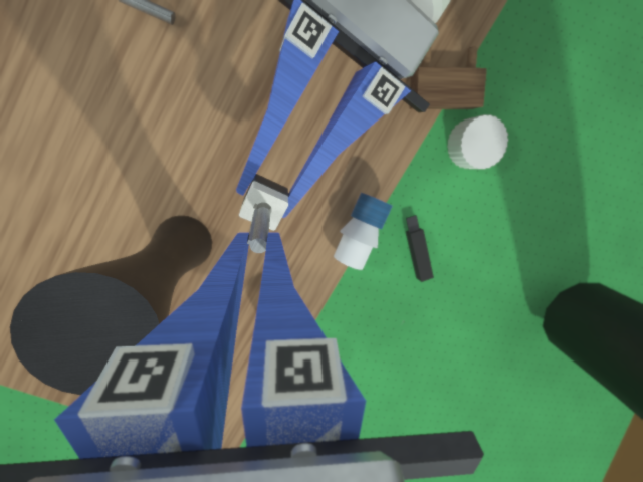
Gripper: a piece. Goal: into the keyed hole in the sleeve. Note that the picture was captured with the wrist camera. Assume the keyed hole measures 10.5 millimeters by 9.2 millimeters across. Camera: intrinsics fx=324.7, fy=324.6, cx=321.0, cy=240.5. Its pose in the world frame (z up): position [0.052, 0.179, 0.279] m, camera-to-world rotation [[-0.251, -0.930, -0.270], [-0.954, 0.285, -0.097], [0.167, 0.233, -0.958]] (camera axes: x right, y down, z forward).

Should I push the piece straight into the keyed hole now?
Yes. It's lined up and straight, so guide it straight in.
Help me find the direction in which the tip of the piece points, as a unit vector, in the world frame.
[0.27, -0.14, -0.95]
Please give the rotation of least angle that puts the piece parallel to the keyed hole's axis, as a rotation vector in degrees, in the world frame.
[0, 0, 0]
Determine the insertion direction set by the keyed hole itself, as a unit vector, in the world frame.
[0.27, -0.14, -0.95]
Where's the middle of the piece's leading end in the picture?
[263, 213]
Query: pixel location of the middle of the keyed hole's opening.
[263, 209]
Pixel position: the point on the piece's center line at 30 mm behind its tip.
[259, 242]
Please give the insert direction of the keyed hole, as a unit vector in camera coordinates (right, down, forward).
[-0.09, -0.51, 0.85]
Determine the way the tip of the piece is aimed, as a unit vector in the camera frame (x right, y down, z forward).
[-0.09, -0.51, 0.85]
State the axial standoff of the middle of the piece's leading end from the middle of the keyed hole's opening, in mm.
6 mm
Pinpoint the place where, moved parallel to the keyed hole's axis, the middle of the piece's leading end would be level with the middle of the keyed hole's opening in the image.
[263, 209]
